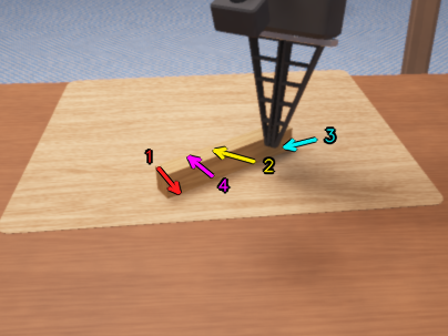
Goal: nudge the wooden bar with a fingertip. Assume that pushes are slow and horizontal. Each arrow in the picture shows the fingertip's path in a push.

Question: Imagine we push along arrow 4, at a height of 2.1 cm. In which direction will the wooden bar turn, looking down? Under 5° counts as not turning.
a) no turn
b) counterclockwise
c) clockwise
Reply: c
